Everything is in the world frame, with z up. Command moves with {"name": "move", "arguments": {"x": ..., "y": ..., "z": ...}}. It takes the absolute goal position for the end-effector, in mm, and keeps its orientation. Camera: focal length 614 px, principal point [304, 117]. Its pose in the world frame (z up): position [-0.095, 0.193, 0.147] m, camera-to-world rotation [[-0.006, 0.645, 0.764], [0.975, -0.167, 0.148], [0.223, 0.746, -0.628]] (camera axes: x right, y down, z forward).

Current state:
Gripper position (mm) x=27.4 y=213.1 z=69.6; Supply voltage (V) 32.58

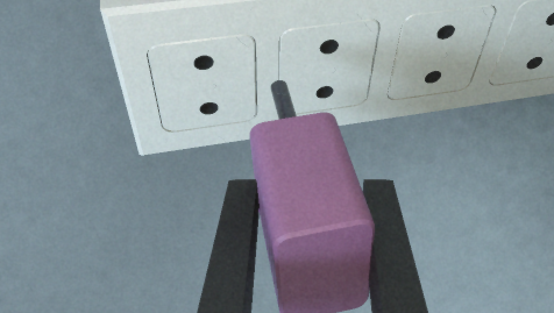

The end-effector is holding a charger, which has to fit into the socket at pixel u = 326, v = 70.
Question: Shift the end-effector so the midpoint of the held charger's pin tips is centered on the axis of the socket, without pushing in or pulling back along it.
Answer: {"name": "move", "arguments": {"x": 33.8, "y": 230.8, "z": 69.6}}
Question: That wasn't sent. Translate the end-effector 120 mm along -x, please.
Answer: {"name": "move", "arguments": {"x": -92.6, "y": 213.1, "z": 69.6}}
